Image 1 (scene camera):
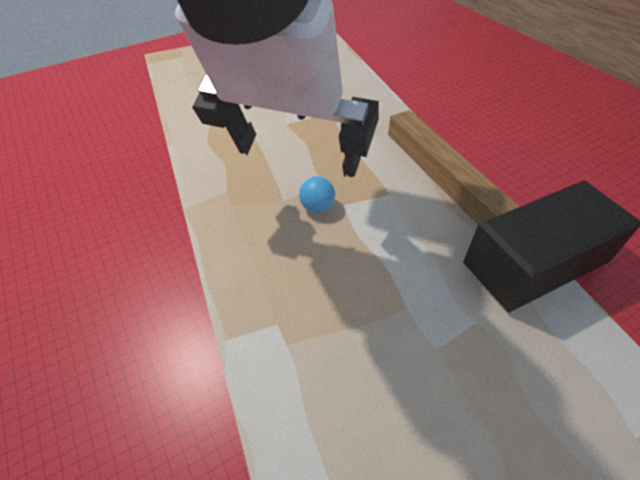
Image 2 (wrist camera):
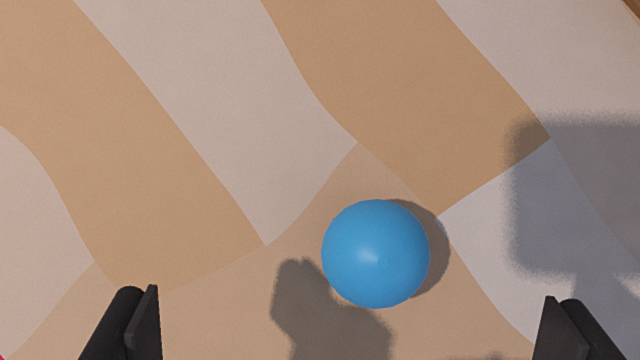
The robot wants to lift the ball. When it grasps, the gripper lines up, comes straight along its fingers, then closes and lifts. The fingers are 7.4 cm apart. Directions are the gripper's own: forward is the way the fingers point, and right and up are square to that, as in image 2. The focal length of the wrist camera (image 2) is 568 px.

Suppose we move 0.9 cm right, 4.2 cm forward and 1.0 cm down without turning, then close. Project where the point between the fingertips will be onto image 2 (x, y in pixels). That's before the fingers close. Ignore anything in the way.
(372, 268)

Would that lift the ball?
Yes.
